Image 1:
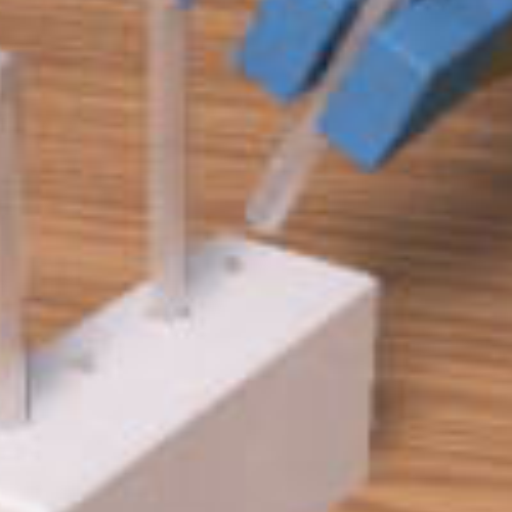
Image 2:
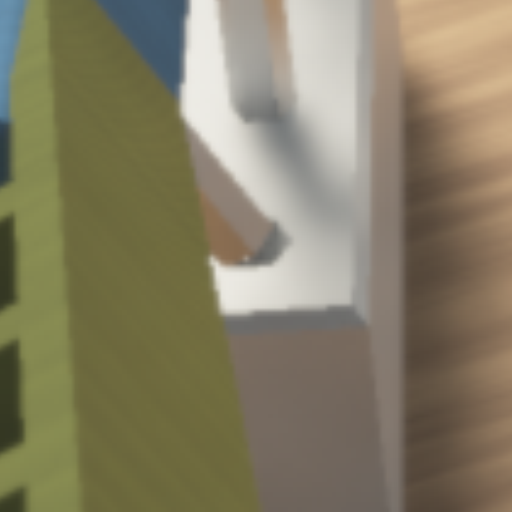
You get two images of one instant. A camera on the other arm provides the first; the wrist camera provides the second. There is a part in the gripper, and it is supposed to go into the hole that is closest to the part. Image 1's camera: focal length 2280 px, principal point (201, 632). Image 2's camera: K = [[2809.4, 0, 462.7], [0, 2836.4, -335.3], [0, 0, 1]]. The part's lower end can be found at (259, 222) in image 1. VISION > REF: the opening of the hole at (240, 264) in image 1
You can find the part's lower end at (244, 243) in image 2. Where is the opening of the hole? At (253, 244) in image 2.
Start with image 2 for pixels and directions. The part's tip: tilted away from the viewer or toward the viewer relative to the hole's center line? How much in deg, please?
6° toward
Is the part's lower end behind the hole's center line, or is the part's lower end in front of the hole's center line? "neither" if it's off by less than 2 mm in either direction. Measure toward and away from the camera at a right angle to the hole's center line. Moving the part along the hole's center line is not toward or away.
in front
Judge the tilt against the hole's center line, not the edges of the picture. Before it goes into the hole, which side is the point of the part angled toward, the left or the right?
It's angled toward the right.
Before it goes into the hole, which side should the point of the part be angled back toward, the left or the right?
It should be angled back toward the left.
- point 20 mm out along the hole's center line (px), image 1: (243, 102)
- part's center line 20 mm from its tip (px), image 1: (330, 97)
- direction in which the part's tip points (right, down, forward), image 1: [-0.38, 0.56, 0.74]
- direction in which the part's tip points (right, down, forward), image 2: [0.52, 0.75, 0.41]
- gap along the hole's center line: 3.8 mm
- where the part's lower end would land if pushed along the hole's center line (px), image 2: (251, 288)
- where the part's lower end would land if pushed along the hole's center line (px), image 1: (259, 252)
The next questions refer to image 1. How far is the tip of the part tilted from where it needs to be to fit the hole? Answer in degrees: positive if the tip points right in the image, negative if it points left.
-22°
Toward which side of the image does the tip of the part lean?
Left
